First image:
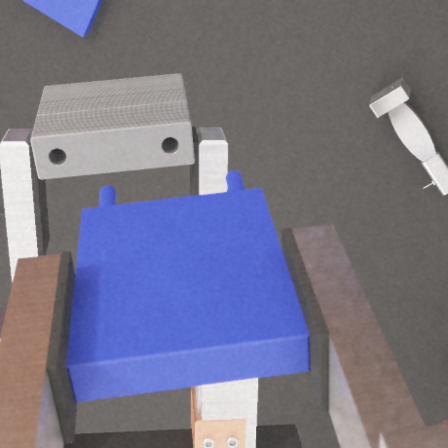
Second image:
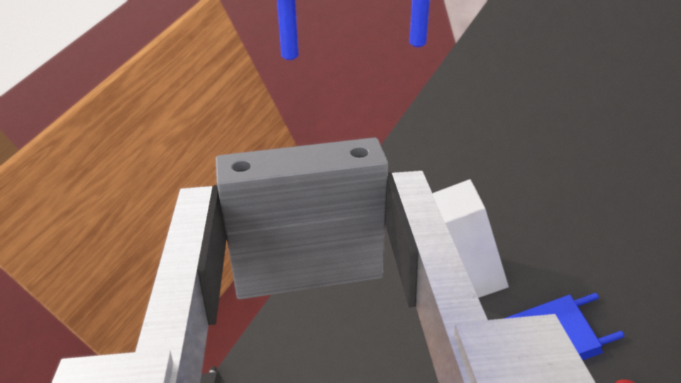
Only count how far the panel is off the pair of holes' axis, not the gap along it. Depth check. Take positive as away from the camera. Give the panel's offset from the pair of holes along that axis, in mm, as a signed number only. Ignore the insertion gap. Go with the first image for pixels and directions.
-2.9

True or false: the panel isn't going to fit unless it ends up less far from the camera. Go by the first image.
False

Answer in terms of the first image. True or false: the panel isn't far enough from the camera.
True

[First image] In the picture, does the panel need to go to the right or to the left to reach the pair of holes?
It needs to go to the left.
